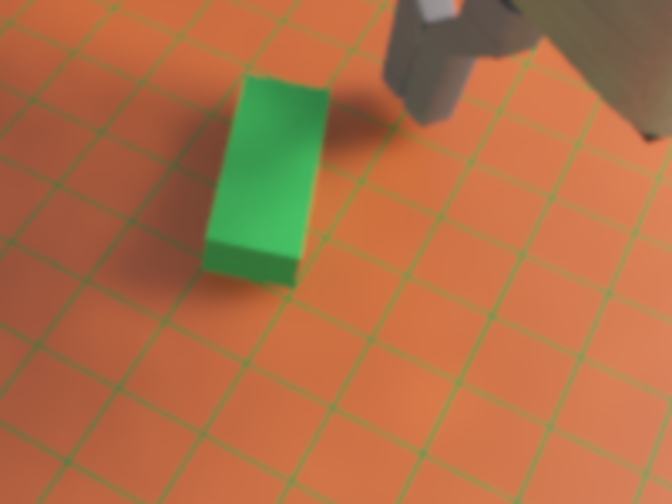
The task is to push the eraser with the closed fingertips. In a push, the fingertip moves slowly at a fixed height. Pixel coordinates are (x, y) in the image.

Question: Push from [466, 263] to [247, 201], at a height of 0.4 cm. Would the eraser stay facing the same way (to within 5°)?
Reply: No
